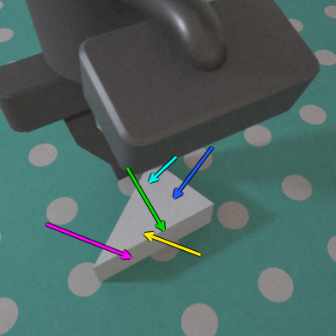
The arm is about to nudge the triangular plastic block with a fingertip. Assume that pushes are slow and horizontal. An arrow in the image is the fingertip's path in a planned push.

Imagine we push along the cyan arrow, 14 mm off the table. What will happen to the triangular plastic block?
It slides, and turns counterclockwise by about 25° (seen from above).
